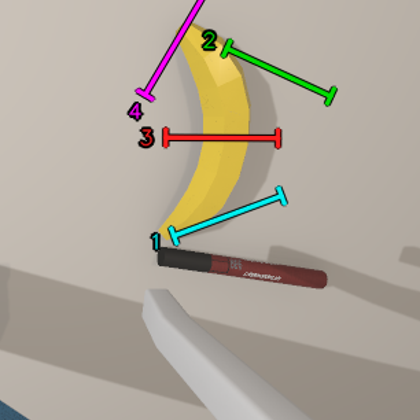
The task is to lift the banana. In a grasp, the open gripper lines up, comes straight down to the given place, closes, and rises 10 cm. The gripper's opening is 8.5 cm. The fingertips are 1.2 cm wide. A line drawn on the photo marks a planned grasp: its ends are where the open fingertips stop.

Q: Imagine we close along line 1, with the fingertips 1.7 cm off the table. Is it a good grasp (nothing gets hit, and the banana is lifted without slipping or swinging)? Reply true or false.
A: false
